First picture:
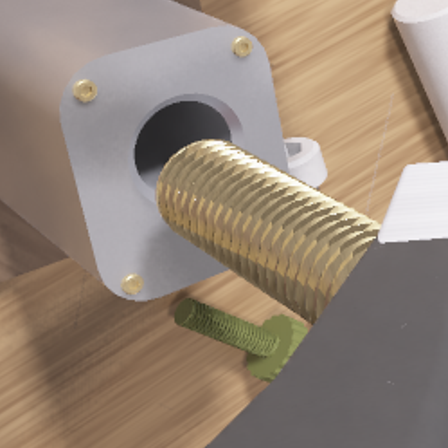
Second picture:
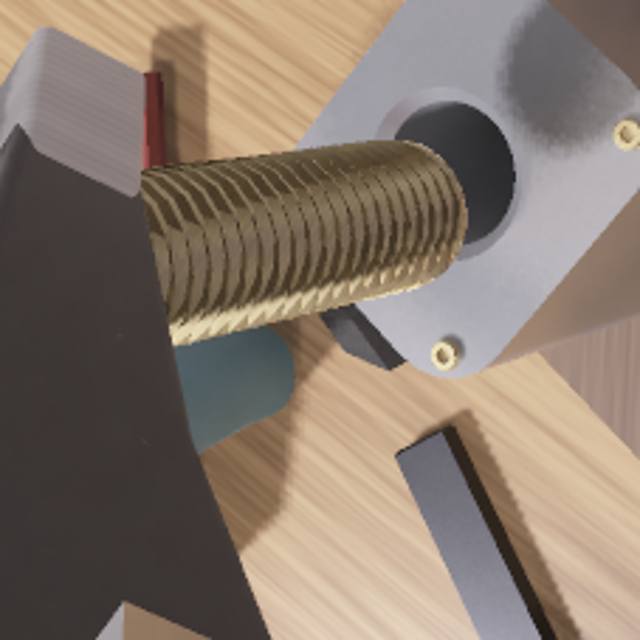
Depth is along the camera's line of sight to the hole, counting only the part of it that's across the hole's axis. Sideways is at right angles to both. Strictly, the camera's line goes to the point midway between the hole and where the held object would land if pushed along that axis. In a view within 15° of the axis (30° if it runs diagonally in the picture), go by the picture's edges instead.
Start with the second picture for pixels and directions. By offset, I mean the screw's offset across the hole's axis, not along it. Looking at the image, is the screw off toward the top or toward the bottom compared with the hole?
It's off toward the bottom of the image.
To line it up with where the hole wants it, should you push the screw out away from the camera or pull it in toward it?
Push out
